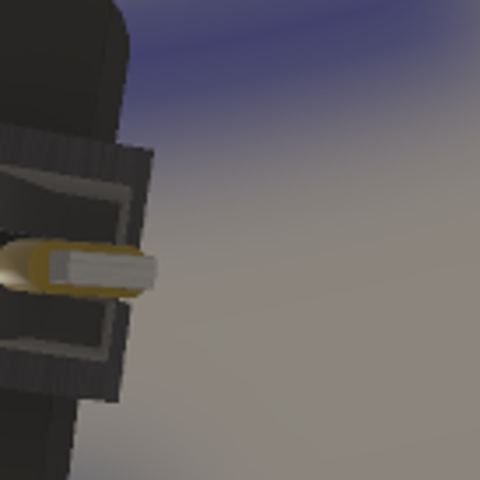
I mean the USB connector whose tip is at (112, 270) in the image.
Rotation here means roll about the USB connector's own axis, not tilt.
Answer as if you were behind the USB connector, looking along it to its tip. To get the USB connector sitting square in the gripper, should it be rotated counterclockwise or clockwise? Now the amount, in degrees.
counterclockwise, 5°
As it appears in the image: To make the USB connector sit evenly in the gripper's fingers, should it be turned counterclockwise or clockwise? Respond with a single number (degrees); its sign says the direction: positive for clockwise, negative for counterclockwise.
5
